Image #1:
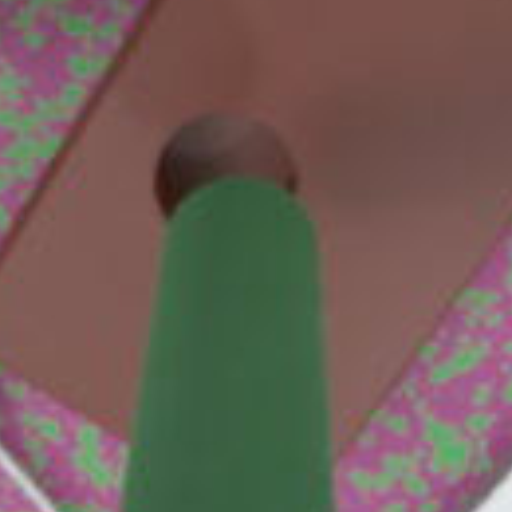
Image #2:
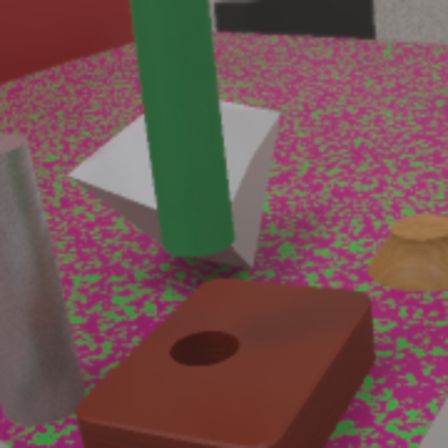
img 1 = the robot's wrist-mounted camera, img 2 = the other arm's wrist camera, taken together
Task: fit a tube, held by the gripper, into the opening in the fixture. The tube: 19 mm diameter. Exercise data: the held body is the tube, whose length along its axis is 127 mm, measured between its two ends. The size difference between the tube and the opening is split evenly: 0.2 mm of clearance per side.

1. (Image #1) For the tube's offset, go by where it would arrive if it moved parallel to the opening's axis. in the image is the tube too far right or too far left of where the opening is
too far right
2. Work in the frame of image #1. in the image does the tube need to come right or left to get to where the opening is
left
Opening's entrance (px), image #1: [225, 183]
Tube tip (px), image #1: [241, 254]
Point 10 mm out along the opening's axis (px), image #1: [223, 203]
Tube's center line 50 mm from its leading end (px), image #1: [233, 403]
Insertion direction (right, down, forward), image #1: [0.00, -0.47, 0.89]
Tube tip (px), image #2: [198, 241]
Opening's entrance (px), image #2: [204, 348]
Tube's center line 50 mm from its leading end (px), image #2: [175, 51]
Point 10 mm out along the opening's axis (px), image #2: [199, 315]
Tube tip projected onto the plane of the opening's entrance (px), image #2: [214, 347]
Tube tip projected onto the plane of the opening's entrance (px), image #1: [244, 185]
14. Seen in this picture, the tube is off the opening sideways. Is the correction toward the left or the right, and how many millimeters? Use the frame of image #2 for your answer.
Toward the left, 3 mm
